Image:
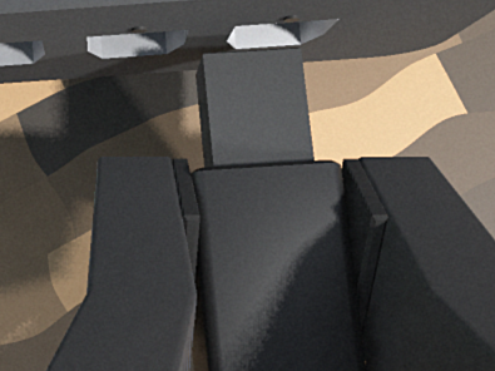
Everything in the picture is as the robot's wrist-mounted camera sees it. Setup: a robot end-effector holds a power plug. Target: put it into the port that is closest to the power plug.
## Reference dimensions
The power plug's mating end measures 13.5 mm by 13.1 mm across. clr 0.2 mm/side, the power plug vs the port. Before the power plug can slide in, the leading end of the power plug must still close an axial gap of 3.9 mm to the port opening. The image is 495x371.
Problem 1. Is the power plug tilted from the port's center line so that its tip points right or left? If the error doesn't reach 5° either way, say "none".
none
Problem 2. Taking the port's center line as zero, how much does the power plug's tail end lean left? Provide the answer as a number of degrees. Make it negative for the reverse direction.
-1.6
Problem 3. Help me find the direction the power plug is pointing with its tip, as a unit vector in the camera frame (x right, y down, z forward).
[-0.06, -0.98, 0.21]
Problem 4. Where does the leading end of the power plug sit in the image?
(243, 67)
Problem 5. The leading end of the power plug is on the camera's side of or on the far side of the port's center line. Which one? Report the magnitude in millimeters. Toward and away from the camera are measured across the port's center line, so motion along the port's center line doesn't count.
far side, 0.3 mm
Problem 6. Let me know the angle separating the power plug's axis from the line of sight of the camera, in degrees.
70.9°
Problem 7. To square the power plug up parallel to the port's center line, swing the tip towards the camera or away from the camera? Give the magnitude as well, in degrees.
towards, 8.1°
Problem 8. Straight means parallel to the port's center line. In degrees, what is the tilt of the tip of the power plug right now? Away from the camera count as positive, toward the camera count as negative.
+8.1°
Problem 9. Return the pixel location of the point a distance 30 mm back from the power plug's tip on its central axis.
(265, 280)
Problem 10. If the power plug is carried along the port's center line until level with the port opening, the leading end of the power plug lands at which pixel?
(240, 39)
